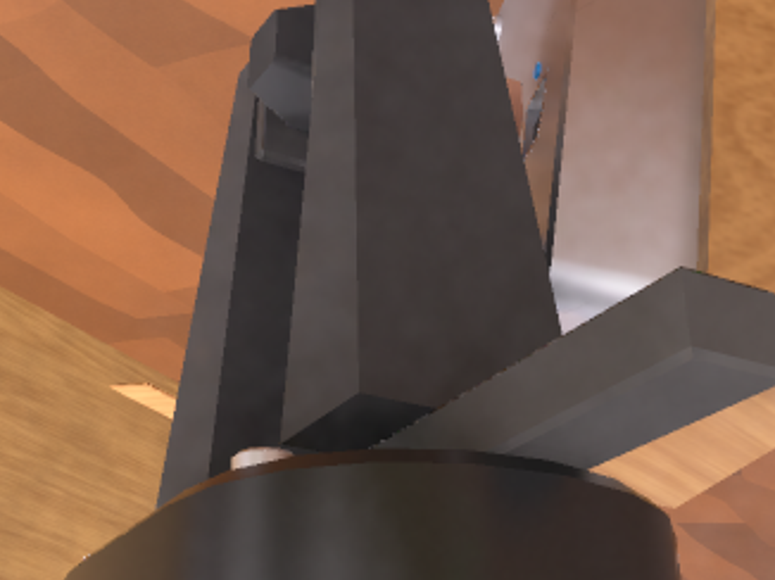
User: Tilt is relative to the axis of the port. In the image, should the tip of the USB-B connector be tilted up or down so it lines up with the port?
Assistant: up

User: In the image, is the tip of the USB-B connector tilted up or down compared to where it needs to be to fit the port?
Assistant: down

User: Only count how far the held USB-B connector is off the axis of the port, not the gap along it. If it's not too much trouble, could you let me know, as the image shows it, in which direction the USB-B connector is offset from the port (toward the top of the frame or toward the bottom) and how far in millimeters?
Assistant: Toward the bottom of the frame, 1.4 mm

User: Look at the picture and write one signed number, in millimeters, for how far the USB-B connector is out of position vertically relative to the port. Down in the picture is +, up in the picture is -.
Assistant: +1.4 mm

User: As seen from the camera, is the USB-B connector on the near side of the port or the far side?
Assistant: far

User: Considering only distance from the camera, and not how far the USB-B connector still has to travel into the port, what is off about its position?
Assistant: It is too far from the camera

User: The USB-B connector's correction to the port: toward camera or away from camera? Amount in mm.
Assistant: Toward camera, 2.3 mm.

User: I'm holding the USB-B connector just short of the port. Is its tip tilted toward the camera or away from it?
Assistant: Away from the camera.
